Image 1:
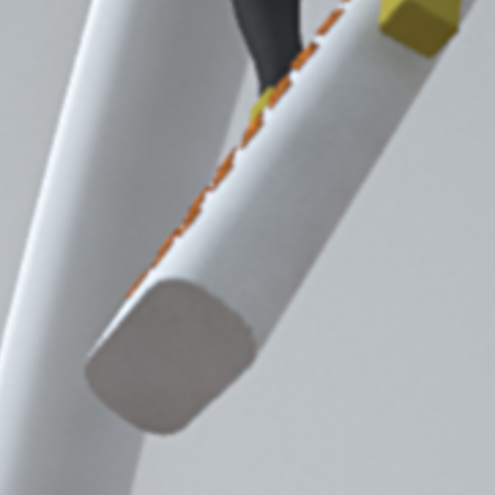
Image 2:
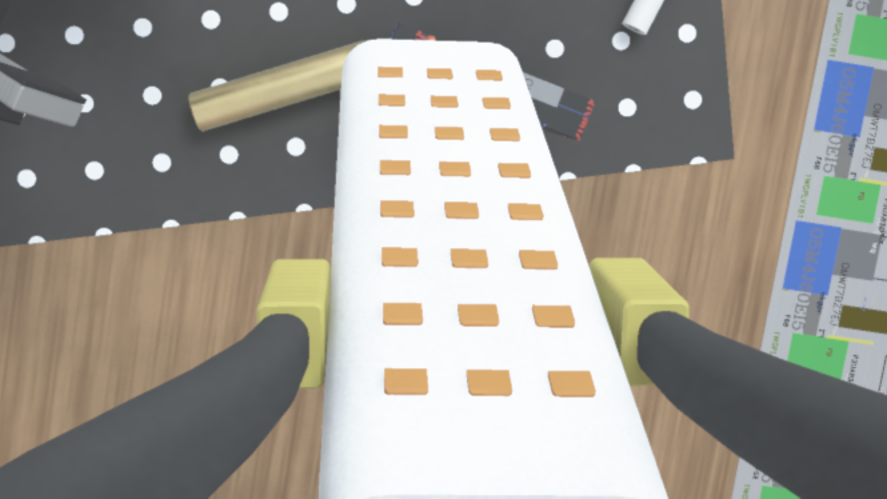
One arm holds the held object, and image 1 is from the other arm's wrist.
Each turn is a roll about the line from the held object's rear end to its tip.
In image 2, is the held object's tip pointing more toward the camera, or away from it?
Away
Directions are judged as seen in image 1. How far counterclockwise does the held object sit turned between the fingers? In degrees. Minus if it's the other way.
2
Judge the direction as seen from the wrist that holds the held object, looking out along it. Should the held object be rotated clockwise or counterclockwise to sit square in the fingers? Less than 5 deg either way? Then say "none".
none
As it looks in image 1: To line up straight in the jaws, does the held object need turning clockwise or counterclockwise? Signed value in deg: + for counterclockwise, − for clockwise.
-2
